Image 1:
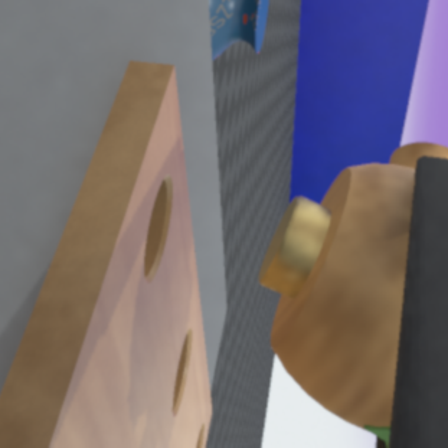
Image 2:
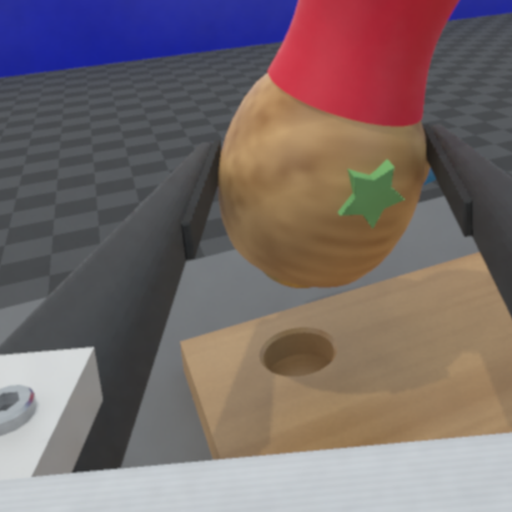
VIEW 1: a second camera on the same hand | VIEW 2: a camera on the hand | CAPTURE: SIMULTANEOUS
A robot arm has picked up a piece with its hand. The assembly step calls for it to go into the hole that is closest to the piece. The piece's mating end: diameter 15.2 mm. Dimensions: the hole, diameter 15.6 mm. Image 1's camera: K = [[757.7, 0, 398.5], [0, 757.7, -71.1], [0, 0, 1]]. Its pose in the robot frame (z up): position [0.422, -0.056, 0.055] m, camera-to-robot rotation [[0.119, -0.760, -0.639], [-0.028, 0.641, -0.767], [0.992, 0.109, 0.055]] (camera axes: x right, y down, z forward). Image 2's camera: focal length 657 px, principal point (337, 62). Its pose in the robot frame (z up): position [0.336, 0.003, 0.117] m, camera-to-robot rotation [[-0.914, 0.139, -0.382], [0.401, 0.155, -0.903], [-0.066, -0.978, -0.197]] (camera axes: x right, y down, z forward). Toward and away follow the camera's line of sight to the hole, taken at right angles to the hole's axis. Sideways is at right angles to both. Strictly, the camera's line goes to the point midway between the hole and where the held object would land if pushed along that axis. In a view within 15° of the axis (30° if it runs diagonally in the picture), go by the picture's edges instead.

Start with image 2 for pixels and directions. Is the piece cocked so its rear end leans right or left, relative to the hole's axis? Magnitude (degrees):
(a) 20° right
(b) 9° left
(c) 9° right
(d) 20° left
a
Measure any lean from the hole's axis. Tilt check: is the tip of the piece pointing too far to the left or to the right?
left
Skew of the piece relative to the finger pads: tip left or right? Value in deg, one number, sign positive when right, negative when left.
-20
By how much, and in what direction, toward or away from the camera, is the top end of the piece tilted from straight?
6° toward the camera
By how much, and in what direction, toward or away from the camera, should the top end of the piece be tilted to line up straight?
6° away from the camera
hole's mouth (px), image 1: (159, 227)
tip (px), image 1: (277, 237)
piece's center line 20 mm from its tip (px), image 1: (382, 285)
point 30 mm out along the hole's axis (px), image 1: (336, 243)
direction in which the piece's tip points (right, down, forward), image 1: [-0.89, -0.45, -0.09]
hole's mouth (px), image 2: (298, 350)
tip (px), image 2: (291, 267)
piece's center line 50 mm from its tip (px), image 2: (359, 48)
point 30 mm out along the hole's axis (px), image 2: (287, 223)
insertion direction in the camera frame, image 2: [0.07, 0.98, 0.20]
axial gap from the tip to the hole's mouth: 20 mm
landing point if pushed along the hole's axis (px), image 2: (298, 350)
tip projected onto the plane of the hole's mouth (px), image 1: (159, 227)
